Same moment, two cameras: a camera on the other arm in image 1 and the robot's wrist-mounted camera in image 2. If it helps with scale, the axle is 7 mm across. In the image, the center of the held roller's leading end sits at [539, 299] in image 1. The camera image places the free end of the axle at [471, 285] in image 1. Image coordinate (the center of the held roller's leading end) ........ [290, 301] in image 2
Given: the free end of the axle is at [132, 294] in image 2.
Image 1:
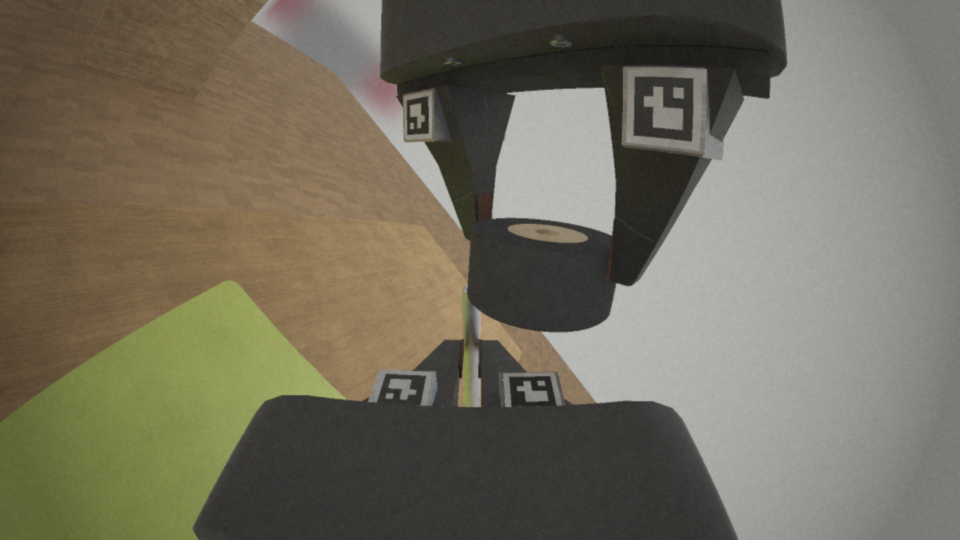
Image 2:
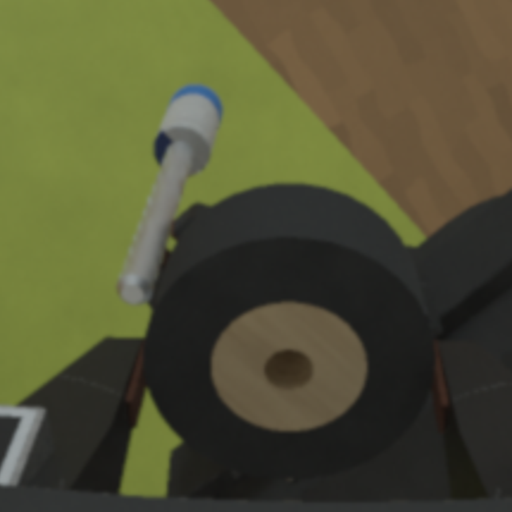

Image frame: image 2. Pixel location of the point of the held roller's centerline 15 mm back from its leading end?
[289, 346]
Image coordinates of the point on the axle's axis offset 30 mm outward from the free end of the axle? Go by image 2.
[98, 397]
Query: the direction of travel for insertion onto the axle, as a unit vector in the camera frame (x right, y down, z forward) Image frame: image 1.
[0.00, 0.94, 0.35]
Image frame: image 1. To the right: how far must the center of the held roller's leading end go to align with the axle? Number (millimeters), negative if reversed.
-23.5
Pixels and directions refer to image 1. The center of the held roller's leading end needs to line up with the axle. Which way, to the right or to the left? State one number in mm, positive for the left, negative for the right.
23.5
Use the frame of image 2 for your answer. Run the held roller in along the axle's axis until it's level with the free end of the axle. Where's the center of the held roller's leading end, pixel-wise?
[290, 289]
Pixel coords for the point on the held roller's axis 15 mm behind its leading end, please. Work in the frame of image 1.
[545, 254]
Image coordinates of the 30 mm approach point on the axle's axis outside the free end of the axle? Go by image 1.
[470, 205]
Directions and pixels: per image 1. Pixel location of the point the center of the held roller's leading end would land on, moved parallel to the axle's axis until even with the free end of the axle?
[538, 309]
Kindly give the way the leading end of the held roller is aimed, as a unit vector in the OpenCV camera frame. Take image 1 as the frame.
[-0.07, 0.95, 0.31]
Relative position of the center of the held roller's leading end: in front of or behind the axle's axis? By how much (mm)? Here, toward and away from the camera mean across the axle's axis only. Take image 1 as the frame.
17.9 mm in front
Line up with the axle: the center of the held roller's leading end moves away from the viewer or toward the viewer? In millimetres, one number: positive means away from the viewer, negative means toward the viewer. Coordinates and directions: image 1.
17.9
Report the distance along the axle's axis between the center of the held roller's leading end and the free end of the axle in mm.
3.7 mm
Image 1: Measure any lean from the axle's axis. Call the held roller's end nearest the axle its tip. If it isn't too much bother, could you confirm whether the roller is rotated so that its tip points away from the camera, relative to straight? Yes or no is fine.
No
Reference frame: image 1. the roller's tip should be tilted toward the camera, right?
no
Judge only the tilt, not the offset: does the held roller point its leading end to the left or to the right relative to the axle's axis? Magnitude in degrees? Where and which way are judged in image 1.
4 degrees left
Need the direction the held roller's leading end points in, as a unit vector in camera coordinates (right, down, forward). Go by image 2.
[0.02, -0.35, 0.94]
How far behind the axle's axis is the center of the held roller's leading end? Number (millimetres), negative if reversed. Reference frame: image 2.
-7.9
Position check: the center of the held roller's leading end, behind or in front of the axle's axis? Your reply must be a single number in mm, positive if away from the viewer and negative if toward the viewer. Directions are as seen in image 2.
-7.9
